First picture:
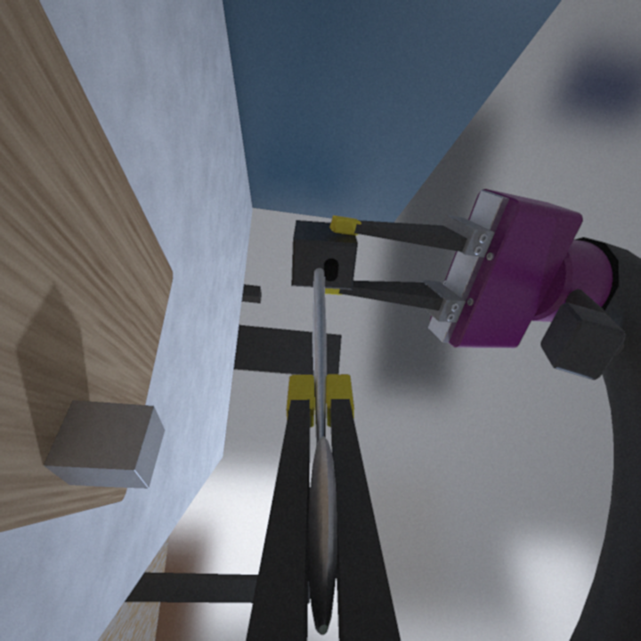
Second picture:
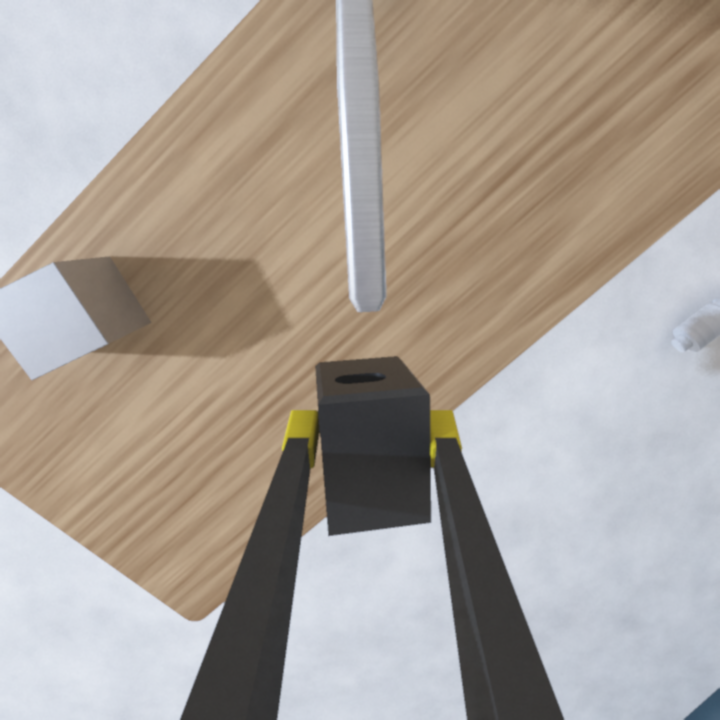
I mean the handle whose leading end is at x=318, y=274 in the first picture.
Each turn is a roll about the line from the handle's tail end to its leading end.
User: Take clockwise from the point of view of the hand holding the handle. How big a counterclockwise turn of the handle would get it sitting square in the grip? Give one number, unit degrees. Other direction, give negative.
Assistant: 6
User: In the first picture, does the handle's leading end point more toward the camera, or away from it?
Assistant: away
